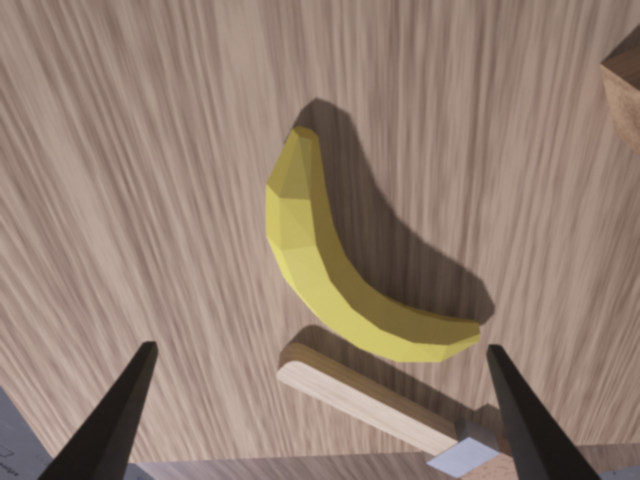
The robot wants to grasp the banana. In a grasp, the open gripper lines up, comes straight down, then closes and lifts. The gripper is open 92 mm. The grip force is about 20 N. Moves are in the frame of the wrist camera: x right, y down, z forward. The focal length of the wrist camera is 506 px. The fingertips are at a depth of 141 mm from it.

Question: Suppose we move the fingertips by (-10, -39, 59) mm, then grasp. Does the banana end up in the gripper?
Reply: Yes.
